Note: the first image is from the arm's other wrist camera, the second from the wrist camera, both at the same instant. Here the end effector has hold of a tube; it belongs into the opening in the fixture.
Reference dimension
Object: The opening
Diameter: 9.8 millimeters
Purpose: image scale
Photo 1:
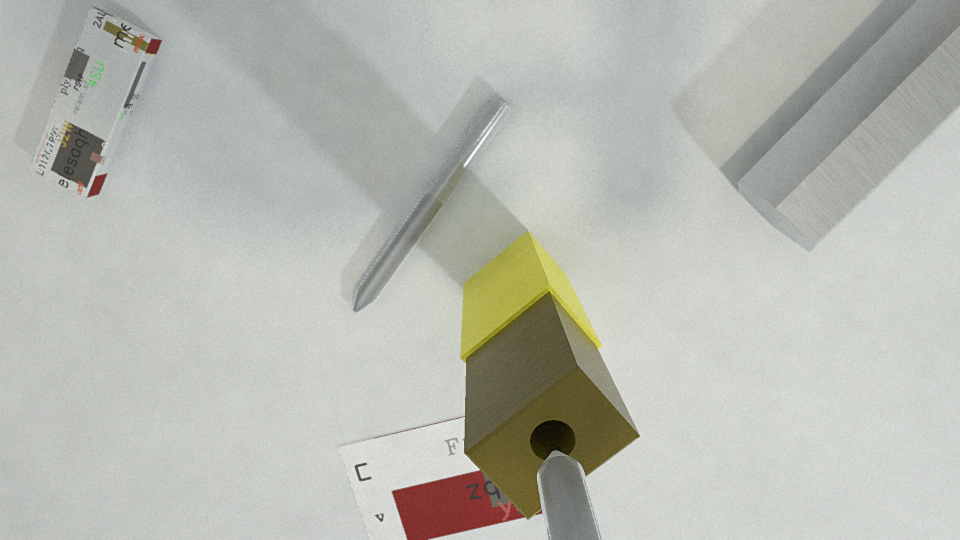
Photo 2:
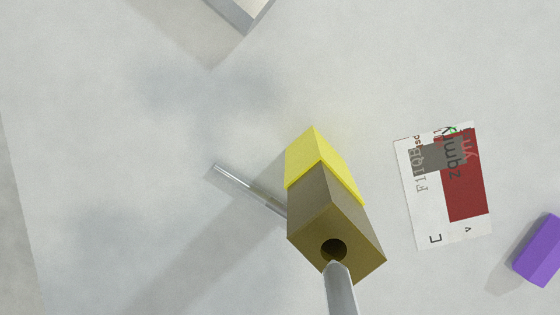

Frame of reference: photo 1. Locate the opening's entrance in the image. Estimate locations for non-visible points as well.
(552, 440)

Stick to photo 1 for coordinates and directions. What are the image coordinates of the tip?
(555, 455)

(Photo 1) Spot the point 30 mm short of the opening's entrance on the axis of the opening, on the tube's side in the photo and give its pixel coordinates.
(572, 525)

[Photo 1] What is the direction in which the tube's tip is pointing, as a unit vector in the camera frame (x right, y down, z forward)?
[-0.01, -0.25, 0.97]

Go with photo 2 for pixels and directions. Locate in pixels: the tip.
(333, 262)

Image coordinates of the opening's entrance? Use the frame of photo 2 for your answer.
(333, 250)

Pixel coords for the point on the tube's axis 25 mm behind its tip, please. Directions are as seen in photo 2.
(342, 306)

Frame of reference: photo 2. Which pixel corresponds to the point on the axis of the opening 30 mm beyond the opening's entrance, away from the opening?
(344, 299)

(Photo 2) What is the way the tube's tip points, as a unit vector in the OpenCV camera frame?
[0.02, -0.26, 0.96]

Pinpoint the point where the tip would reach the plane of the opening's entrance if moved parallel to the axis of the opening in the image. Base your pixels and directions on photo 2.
(330, 251)

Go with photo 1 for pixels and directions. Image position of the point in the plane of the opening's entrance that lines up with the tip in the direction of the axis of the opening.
(551, 436)

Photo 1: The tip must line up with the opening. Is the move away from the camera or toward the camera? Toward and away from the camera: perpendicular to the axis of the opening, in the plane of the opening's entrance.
away

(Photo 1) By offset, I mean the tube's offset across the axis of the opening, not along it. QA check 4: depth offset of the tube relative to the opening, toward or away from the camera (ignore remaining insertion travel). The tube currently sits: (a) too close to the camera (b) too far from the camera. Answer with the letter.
a
